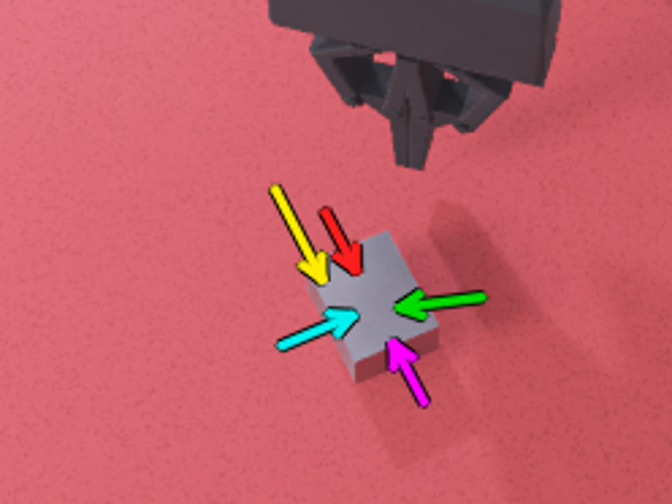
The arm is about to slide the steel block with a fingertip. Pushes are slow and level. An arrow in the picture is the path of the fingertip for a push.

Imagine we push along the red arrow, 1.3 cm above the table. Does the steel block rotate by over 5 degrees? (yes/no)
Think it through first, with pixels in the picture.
The push goes from (325, 211) to (356, 270).
In the picture, it goes mostly down.
The center of mass is at (371, 306). Projected to the push's height, it's at (371, 301).
The push's line passes through the center of mass.
Pushing down, through the center of mass, slides it with almost no turn.
Answer: no
